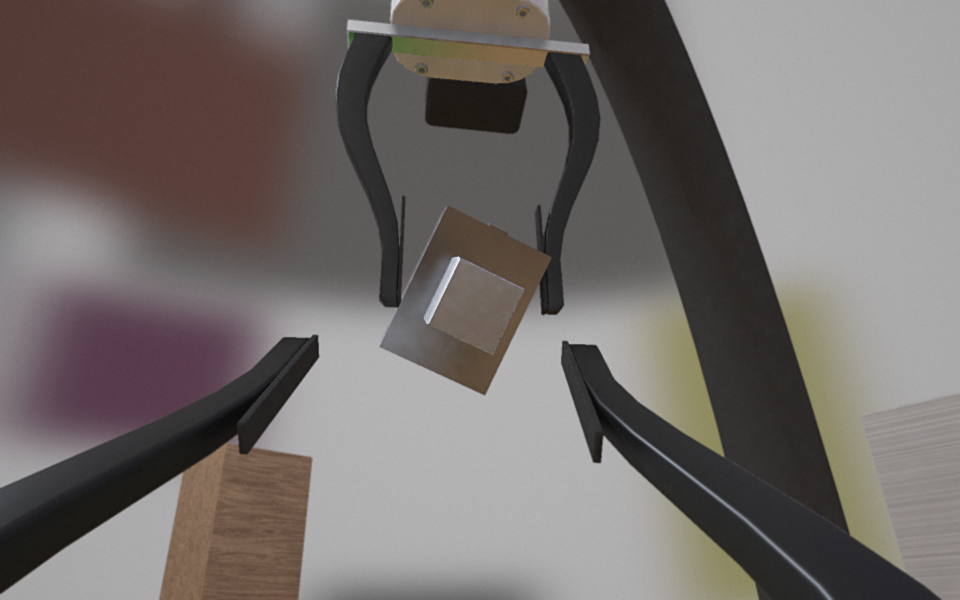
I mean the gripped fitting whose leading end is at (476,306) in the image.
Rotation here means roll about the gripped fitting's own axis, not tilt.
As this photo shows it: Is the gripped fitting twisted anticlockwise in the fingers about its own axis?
No

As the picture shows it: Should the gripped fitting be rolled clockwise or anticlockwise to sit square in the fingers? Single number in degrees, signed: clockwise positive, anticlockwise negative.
-23
